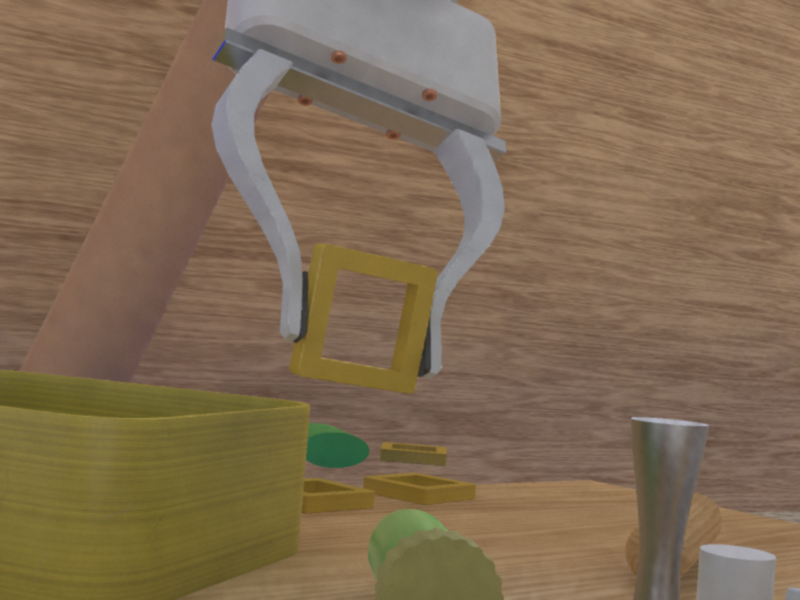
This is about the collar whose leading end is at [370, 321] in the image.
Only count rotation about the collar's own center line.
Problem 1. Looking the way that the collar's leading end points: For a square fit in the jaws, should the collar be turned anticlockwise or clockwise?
anticlockwise
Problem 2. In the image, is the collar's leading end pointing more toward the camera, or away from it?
toward
